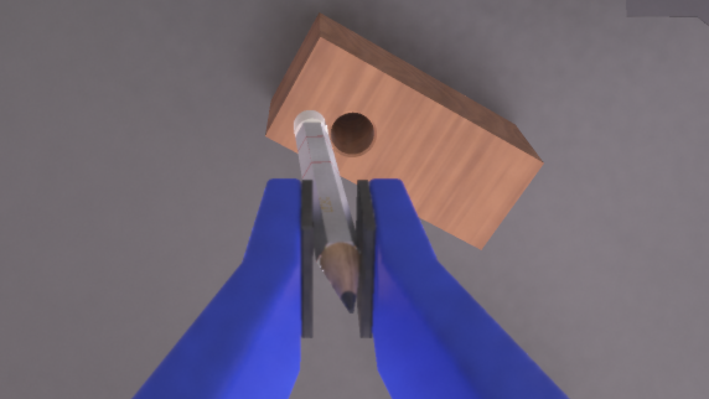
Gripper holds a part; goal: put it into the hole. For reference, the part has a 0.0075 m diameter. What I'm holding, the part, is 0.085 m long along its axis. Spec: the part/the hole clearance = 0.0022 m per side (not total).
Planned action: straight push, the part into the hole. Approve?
No. Swing the part's rear end 4° to the left, pivoting on its leading end. Shift the part 11 mm to the right and 13 mm away from the viewer. Then push it straight in.
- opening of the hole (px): (352, 134)
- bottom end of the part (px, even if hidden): (309, 124)
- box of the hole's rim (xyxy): [330, 113, 374, 154]
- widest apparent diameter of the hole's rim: 44 px
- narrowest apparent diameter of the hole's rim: 42 px
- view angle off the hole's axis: 18°
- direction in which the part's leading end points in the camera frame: [-0.07, -0.44, 0.90]
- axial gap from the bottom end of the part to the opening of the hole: 28 mm
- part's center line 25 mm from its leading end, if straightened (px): (309, 161)
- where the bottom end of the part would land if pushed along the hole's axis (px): (309, 92)
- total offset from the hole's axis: 16 mm
